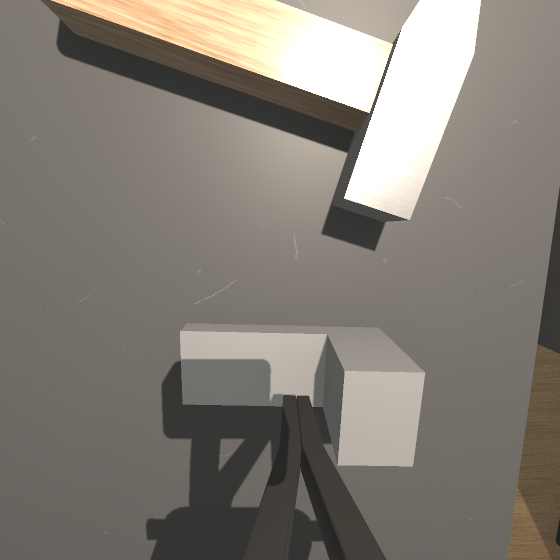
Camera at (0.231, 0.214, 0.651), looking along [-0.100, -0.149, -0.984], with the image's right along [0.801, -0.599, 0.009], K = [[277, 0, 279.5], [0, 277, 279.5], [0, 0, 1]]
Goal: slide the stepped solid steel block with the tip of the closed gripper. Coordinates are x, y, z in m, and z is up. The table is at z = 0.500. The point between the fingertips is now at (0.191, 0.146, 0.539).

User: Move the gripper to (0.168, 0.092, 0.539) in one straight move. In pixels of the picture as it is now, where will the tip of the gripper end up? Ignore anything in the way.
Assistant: (323, 511)

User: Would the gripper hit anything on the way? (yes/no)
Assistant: no
